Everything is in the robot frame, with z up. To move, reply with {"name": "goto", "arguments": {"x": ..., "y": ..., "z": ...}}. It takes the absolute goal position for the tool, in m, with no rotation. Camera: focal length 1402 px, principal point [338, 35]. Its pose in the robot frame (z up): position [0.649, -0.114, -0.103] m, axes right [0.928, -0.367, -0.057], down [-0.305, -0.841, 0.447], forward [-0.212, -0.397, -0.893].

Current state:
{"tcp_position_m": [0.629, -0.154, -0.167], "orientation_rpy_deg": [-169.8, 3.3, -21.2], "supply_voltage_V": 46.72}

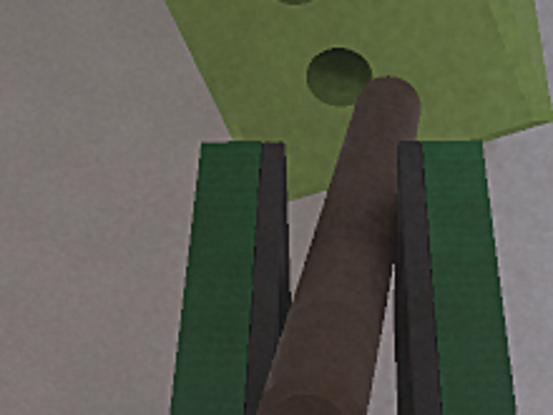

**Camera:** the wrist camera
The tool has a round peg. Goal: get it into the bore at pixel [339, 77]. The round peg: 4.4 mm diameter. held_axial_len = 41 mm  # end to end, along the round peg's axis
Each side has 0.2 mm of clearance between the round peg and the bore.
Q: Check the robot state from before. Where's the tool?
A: [0.629, -0.154, -0.167]
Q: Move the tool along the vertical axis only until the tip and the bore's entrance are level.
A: {"name": "goto", "arguments": {"x": 0.629, "y": -0.154, "z": -0.171}}
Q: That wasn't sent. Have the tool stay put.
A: {"name": "goto", "arguments": {"x": 0.629, "y": -0.154, "z": -0.167}}
